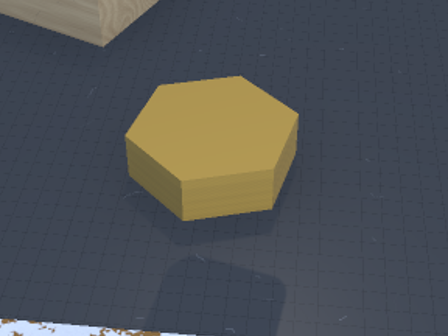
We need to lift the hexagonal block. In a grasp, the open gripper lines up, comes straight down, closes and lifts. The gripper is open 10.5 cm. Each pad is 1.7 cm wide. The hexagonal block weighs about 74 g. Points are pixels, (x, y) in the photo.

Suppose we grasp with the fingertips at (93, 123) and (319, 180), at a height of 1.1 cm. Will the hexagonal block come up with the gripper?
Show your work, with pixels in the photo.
Way in: clear.
The fingers overlap it by 1.1 cm from their tips.
Width at the pads: 6.5 cm
Once gripped, the pads press on it head-on.
Weight: about 74 g
Center of mass: (213, 144), 0.5 cm horizontally from the middle of where it's gripped
The pads can hold that.
Answer: Yes
